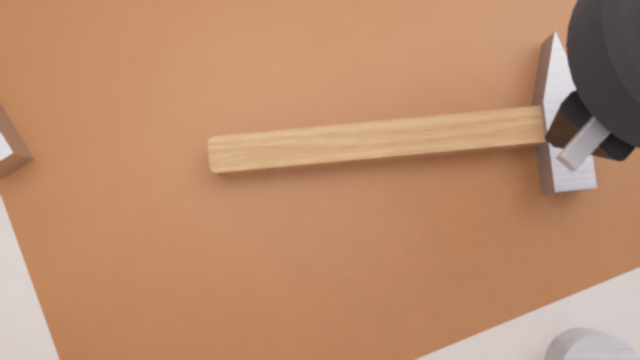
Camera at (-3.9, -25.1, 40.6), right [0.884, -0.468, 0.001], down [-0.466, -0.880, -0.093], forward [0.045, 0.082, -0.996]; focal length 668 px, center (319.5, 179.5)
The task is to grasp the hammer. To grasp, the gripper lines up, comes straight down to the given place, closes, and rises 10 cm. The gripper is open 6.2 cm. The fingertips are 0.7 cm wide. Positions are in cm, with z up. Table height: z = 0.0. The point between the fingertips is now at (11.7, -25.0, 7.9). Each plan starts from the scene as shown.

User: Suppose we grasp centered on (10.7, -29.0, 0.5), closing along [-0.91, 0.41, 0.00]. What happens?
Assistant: It's held firmly, and lifts cleanly.

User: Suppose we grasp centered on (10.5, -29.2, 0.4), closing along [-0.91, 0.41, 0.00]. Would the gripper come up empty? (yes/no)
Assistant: no
